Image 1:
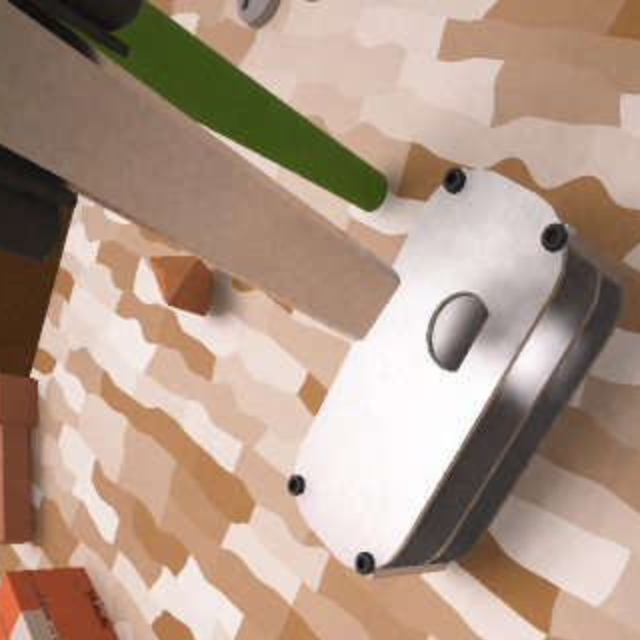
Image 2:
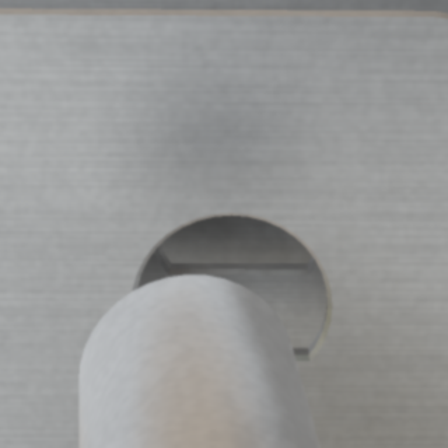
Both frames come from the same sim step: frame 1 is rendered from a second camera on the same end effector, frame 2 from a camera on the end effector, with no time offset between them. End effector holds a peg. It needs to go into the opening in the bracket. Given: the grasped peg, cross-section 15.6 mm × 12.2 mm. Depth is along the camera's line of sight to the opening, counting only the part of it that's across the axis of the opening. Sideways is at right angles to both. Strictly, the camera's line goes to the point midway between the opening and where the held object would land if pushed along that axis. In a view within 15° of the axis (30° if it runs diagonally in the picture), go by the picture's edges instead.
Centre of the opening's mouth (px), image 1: [457, 331]
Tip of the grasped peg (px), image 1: [368, 301]
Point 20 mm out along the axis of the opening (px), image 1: [391, 303]
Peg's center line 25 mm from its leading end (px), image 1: [256, 230]
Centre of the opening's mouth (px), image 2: [231, 305]
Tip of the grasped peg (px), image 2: [188, 375]
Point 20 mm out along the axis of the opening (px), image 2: [221, 438]
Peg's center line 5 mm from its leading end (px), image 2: [192, 410]
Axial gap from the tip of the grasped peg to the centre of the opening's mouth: 2.02 cm
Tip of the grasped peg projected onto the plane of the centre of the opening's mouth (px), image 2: [203, 249]
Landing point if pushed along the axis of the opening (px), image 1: [437, 329]

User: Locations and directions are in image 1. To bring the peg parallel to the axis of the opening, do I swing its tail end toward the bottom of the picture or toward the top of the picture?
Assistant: Down

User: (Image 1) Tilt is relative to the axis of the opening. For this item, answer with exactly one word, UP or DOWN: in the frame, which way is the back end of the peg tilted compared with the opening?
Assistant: UP

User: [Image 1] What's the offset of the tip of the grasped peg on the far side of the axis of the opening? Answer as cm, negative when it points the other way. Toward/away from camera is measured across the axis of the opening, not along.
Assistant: 0.56

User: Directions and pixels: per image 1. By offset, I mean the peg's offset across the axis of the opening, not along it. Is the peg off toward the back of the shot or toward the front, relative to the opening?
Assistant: Toward the back
